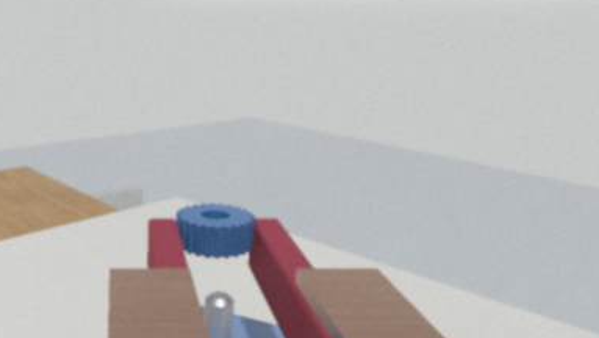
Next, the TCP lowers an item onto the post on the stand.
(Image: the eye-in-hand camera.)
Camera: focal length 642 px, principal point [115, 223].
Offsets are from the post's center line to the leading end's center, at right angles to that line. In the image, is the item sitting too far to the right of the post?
No
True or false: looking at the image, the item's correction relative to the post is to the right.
True
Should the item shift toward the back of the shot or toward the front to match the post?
Toward the front
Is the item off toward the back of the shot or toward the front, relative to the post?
Toward the back
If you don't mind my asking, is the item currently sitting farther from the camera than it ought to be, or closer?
farther
